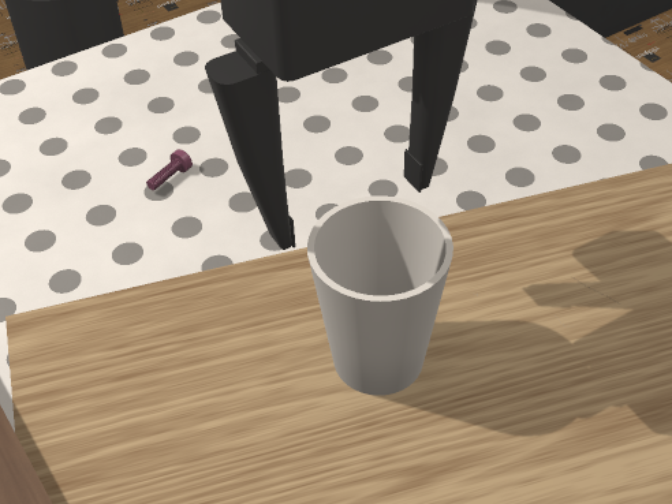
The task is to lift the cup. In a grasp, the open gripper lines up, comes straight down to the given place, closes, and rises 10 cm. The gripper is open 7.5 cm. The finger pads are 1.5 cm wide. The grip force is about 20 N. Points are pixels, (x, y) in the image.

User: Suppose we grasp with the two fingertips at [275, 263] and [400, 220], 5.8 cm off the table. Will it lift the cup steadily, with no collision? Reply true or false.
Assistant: false
